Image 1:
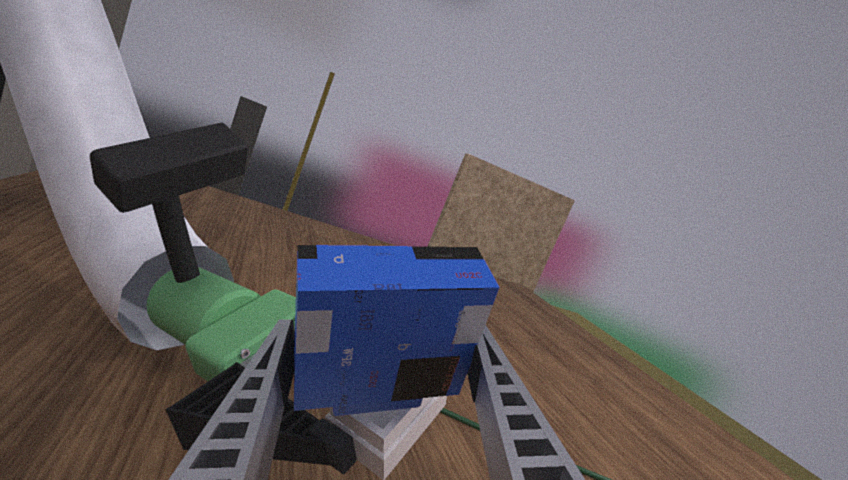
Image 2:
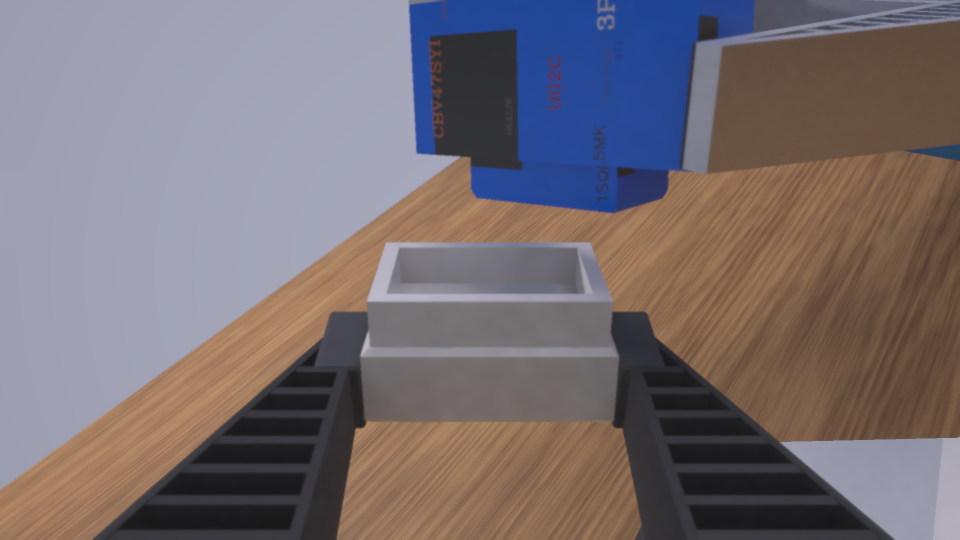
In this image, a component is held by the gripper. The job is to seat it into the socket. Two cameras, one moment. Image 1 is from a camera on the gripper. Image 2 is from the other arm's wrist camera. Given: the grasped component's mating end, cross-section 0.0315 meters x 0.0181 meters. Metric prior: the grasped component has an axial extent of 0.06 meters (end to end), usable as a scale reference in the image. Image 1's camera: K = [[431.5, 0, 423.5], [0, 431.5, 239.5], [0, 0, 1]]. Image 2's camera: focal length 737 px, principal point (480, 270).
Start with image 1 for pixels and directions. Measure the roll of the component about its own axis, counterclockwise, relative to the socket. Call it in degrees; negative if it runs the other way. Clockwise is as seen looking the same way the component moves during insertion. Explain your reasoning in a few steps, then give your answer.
Across its tip, its midline runs from (333, 394) to (412, 387)
Matched to the socket, that would run from (346, 418) to (398, 368)
So it's rolled about 41° clockwise
So: -41

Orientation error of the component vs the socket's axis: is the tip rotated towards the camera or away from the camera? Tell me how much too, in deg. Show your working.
If it were straight, the component would be seen about 40° from end-on
It's seen about 36° from end-on
Its rear end leans 40 - 36 = 4° towards the camera, so its tip points away from the camera
So: Away, 4 degrees

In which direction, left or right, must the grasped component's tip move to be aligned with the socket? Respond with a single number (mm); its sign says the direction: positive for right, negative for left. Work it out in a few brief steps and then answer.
Tip at (374, 391), socket at (389, 384)
Gap along the axis ≈ 12.6 mm
Pushed straight in, it lands at (374, 413)
Its miss has a component of 15.2 px left
Scale that way ≈ 2.49 px/mm
Offset = 15.2 / 2.49 = 6.1 mm
So: +6.1

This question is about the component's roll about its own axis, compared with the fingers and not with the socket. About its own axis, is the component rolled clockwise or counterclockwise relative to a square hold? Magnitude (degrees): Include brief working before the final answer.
Across its tip, its midline runs from (333, 394) to (412, 387)
Square in the fingers, that would run from (333, 389) to (413, 393)
So it's rolled about 10° counterclockwise
So: Counterclockwise, 10 degrees

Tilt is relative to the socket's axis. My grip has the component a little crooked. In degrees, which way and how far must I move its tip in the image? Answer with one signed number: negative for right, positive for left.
-7°

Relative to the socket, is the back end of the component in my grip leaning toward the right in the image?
Yes

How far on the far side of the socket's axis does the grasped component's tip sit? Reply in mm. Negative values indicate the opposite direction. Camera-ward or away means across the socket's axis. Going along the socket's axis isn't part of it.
-13.8

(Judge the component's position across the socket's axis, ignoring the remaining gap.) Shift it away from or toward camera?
Away
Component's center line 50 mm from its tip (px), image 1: (394, 291)
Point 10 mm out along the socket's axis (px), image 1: (390, 367)
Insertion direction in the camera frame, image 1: [-0.06, 0.86, 0.51]
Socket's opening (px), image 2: (488, 269)
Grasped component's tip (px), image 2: (567, 198)
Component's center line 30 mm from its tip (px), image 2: (567, 28)
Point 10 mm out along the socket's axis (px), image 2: (489, 218)
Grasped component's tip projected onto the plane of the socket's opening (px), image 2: (564, 260)
